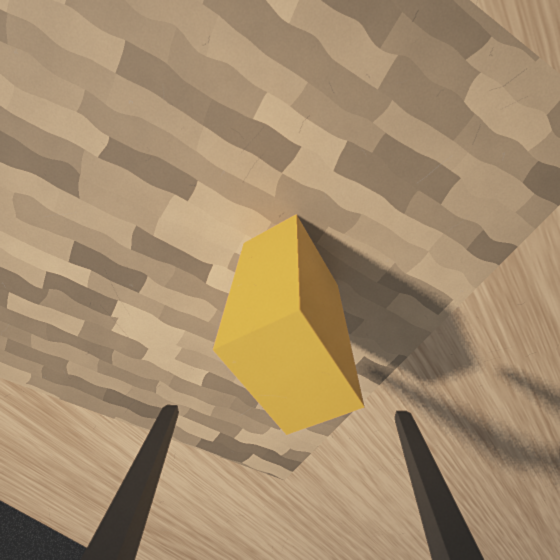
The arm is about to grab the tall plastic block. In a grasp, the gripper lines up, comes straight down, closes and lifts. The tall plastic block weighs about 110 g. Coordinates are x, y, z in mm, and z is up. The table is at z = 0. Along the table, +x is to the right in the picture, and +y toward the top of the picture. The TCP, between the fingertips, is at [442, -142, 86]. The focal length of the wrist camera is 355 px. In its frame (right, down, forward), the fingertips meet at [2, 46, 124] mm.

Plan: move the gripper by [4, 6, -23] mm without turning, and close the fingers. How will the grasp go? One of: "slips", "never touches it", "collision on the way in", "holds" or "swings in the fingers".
holds
